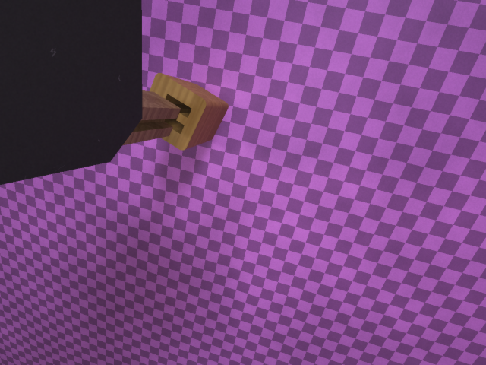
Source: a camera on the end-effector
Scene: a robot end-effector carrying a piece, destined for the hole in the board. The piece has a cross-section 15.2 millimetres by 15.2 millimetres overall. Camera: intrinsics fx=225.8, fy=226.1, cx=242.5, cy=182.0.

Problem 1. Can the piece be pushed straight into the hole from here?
Yes. It's lined up and straight, so slide it straight in.
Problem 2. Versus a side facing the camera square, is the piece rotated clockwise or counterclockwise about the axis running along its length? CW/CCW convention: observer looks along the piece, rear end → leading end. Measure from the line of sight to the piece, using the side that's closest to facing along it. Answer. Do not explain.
clockwise
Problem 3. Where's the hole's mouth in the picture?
(174, 114)
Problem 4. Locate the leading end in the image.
(161, 114)
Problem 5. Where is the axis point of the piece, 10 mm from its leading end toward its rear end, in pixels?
(150, 114)
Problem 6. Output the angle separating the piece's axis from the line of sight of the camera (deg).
29.8°
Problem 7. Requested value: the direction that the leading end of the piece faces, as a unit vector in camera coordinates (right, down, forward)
[0.19, -0.29, 0.94]
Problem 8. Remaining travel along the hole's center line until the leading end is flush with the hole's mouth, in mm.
12.5 mm
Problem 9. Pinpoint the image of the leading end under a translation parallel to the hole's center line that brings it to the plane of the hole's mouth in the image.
(173, 114)
